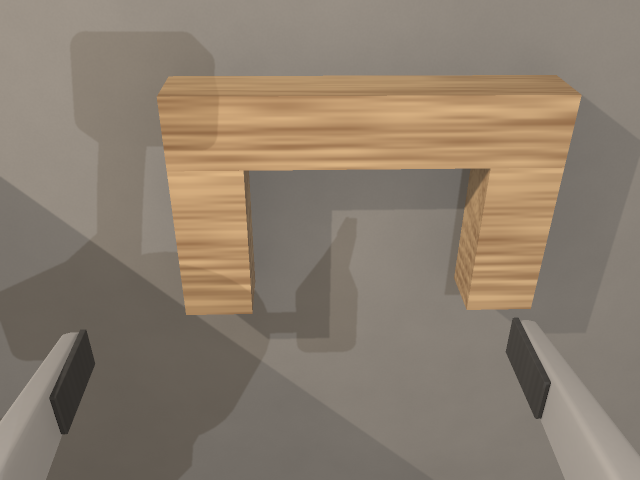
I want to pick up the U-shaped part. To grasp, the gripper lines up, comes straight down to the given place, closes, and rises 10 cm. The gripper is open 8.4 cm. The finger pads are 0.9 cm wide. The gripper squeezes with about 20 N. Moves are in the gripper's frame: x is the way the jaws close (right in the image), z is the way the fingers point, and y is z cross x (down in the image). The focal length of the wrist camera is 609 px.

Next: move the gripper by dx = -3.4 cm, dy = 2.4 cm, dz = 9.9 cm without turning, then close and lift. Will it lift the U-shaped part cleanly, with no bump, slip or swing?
No.

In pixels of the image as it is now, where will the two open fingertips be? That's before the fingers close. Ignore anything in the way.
[85, 212] and [320, 207]
